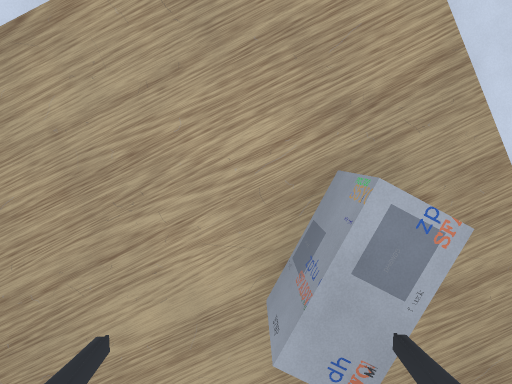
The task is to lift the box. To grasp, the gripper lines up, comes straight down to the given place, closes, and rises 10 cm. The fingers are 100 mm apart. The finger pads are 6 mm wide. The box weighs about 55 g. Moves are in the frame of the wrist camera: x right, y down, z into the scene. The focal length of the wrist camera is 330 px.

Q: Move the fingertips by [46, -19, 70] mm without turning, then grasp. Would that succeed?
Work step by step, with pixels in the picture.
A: Open fingertips: [247, 253] and [422, 252]
Their height above the table: 2 mm
Way in: clear.
The fingers overlap it by 58 mm from their tips.
Width at the pads: 51 mm
Once gripped, the pads press on it about 25° from head-on.
Weight: about 55 g
Center of mass: [349, 271], 1 mm horizontally from the middle of where it's gripped
The pads can hold that.
Answer: Yes.

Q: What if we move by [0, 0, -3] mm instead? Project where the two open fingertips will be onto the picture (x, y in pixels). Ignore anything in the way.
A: [105, 347] and [396, 345]

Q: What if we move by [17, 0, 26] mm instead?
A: [176, 315] and [407, 314]

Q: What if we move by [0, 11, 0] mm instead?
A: [109, 373] and [392, 371]

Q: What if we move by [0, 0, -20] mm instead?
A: [79, 374] and [420, 371]

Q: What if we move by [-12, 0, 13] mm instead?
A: [94, 328] and [349, 326]
